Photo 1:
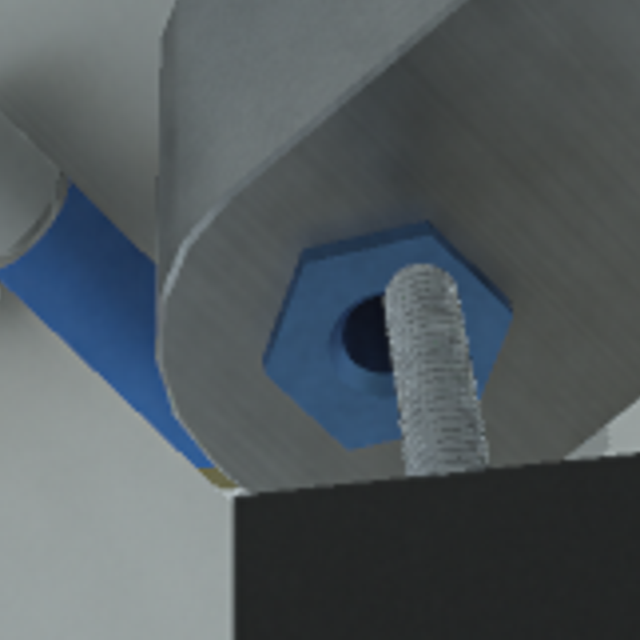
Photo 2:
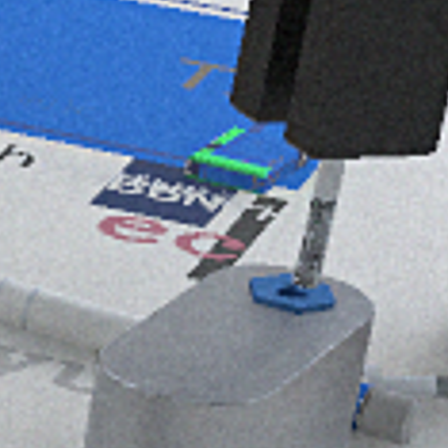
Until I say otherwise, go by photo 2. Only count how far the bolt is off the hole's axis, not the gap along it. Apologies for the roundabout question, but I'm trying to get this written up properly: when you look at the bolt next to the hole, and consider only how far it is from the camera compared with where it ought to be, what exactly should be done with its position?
Move it farther from the camera
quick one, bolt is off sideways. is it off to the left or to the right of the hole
to the right
